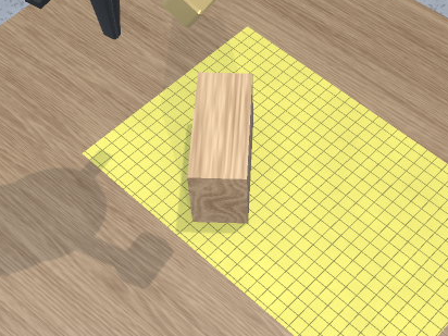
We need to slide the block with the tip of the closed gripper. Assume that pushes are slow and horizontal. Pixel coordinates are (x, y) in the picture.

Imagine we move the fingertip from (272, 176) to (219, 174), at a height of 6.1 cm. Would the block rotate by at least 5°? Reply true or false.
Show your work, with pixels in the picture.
In the picture, it goes mostly left.
The center of mass is at (222, 147). Projected to the push's height, it's at (221, 127).
The push's line passes below the center of mass.
Pushing left, below the center of mass, turns it clockwise.
Answer: true
